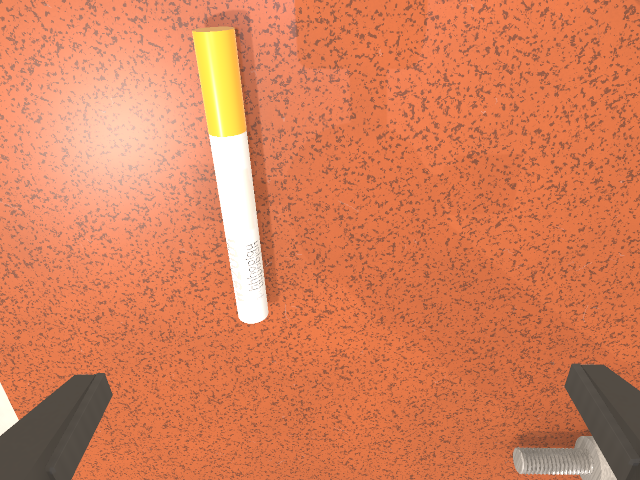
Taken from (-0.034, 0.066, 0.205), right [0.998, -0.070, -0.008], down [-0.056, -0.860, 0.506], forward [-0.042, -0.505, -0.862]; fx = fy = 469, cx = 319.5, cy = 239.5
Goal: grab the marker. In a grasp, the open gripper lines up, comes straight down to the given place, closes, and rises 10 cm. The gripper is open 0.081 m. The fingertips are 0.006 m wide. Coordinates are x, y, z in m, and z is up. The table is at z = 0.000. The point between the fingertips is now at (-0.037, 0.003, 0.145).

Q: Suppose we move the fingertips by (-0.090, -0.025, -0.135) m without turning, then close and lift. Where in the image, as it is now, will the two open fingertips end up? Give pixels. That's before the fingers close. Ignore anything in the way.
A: (50, 205) and (225, 200)

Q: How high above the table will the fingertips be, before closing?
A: 0.011 m

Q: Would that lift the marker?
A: No
